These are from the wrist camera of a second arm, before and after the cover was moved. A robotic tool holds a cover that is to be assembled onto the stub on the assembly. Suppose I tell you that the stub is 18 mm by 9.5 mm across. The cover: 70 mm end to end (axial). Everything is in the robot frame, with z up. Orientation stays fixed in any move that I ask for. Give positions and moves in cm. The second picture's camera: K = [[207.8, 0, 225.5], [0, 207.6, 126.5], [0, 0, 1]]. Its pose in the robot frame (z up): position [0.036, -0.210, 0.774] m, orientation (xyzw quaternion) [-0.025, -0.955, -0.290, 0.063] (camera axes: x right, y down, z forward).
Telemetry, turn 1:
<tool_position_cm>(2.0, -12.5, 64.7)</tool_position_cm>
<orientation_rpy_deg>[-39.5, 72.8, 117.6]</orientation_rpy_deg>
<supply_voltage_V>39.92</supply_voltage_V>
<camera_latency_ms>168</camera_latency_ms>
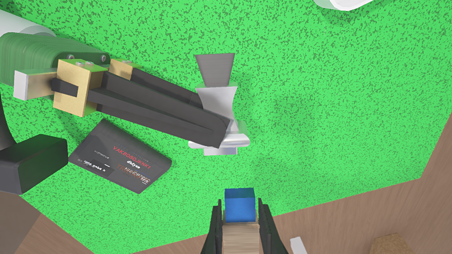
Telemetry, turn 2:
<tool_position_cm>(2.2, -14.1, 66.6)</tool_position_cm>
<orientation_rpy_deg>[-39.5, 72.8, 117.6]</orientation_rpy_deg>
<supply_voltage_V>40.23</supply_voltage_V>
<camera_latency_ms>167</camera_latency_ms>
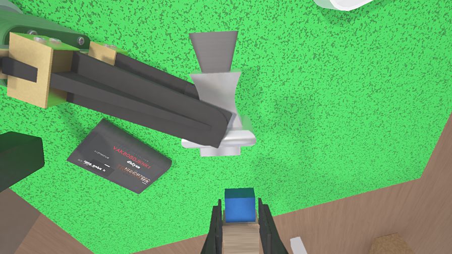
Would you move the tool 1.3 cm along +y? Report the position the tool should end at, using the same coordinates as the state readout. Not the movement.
(2.2, -12.8, 66.6)
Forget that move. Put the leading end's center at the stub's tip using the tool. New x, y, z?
(1.4, -12.7, 69.0)
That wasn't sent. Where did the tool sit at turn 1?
(2.0, -12.5, 64.7)
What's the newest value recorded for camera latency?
167 ms
